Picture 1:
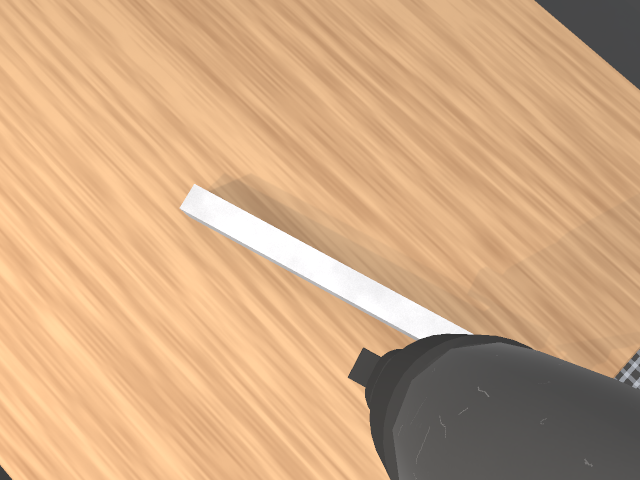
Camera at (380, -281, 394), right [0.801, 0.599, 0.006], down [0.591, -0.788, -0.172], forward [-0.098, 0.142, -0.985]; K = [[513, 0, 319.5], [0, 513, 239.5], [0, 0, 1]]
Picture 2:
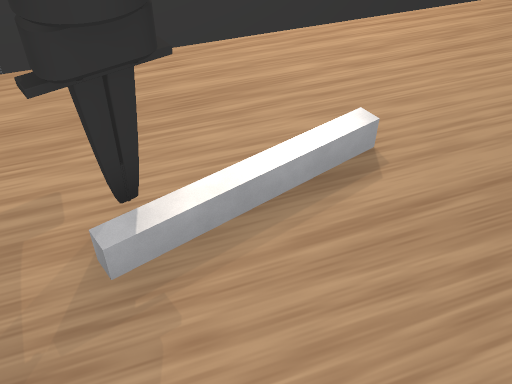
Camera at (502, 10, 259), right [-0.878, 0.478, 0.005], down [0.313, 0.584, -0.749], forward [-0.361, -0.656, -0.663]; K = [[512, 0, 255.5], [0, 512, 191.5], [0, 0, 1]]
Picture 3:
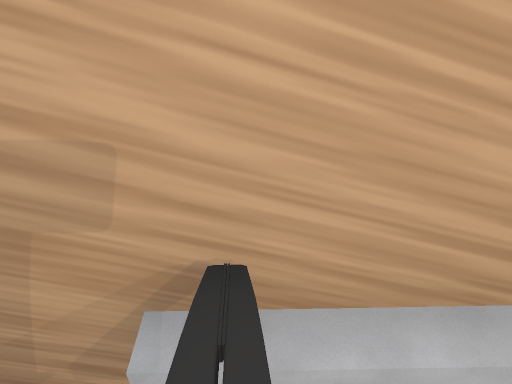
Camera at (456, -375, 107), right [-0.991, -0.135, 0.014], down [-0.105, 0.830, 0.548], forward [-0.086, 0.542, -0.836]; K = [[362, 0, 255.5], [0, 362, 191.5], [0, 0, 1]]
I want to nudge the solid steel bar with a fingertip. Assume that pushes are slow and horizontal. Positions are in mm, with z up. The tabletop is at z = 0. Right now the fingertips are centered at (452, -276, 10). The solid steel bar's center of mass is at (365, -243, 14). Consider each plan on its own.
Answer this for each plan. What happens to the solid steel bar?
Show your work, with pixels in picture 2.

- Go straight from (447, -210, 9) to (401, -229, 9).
Center of mass: (253, 182)
Path: (165, 256) to (217, 215)
The line of the push goes through the center of mass.
That leaves almost no lever to turn it.
Answer: It slides along with almost no turn.

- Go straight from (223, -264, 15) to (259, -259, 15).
Center of mass: (253, 182)
Path: (386, 117) to (356, 131)
The line of the push goes through the center of mass.
That leaves almost no lever to turn it.
Answer: It slides along with almost no turn.

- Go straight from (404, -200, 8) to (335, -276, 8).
Center of mass: (253, 182)
Path: (231, 244) to (266, 154)
The line of the push goes through the center of mass.
That leaves almost no lever to turn it.
Answer: It slides along with almost no turn.
